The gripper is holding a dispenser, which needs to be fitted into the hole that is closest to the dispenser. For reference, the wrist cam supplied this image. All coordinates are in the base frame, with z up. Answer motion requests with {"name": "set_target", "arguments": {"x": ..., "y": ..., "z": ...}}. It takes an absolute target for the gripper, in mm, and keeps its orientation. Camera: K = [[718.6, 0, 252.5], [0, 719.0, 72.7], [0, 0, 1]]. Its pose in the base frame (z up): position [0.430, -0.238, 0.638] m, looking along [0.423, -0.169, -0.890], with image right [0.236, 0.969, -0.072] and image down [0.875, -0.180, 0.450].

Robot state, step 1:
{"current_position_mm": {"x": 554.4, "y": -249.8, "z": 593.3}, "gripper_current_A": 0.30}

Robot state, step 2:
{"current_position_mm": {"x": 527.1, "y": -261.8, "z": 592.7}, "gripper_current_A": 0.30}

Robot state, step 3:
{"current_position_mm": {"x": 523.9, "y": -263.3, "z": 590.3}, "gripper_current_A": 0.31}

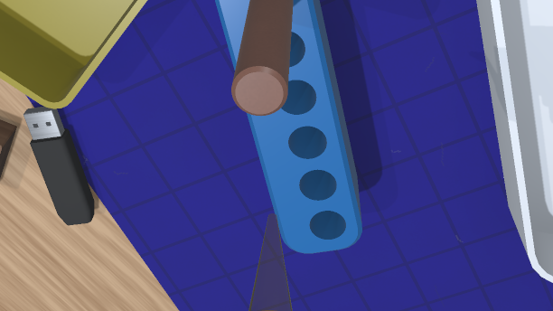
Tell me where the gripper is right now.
{"x": 523.9, "y": -263.3, "z": 590.3}

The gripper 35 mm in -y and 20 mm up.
{"name": "set_target", "arguments": {"x": 523.9, "y": -298.3, "z": 610.3}}

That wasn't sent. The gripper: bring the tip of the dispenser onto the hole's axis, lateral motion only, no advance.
{"name": "set_target", "arguments": {"x": 526.3, "y": -264.2, "z": 590.3}}
